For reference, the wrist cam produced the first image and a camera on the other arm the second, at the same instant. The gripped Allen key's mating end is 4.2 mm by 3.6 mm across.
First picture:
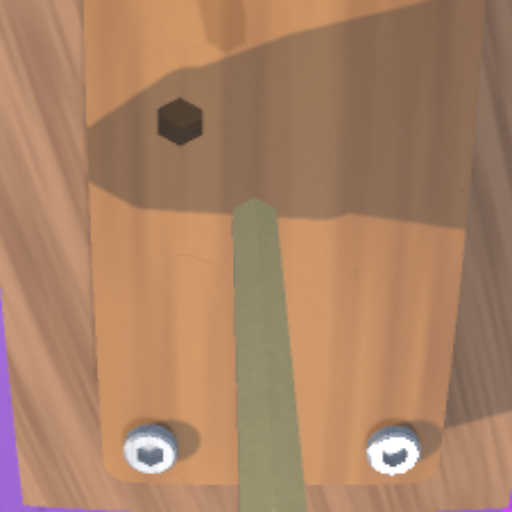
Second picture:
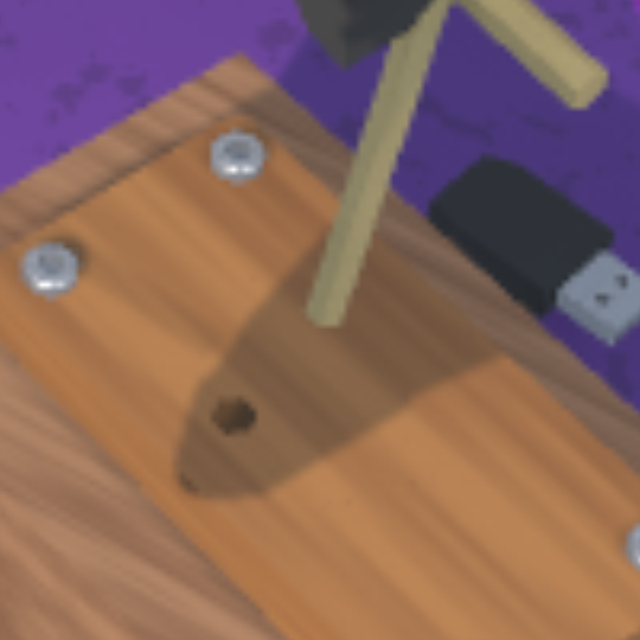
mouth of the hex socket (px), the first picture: (179, 122)
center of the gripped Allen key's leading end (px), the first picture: (254, 218)
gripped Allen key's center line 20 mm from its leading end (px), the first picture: (262, 356)
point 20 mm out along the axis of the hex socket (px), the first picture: (165, 209)
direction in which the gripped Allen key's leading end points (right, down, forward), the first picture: [-0.02, -0.30, 0.95]
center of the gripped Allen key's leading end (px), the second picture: (324, 313)
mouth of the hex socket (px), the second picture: (233, 416)
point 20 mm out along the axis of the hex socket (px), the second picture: (257, 296)
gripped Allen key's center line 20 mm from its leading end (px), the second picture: (366, 187)
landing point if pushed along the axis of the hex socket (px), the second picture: (303, 402)
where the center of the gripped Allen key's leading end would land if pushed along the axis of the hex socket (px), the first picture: (253, 152)
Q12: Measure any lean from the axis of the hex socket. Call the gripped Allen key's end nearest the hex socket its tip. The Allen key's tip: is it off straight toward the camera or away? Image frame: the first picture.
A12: Toward, by 3°.
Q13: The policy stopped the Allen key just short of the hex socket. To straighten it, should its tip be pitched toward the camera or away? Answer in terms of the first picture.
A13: Its tip should be pitched away from the camera.
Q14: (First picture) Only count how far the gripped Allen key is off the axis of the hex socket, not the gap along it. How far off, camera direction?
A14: 2.6 mm too far from the camera.
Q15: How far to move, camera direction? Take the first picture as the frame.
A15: 2.6 mm toward the camera.
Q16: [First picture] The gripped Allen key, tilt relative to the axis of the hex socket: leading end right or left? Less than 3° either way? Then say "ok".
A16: ok
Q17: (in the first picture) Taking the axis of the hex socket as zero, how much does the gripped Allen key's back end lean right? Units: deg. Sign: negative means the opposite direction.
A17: 1
